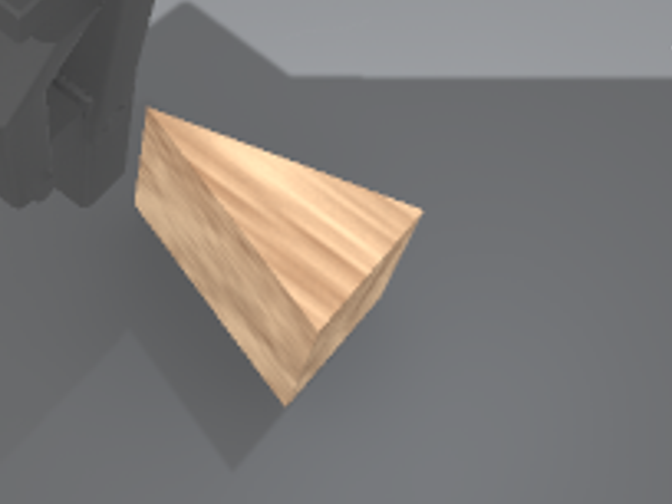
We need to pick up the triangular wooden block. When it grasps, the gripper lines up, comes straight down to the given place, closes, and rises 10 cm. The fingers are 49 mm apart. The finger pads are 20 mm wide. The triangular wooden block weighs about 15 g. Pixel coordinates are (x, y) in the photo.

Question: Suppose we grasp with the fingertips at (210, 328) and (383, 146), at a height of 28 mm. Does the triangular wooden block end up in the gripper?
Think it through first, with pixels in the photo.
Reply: Way in: clear.
The fingers overlap it by 6 mm from their tips.
Width at the pads: 27 mm
Once gripped, the pads press on it about 15° from head-on.
Weight: about 15 g
Center of mass: (279, 260), 2 mm horizontally from the middle of where it's gripped
The pads can hold that.
Answer: Yes.
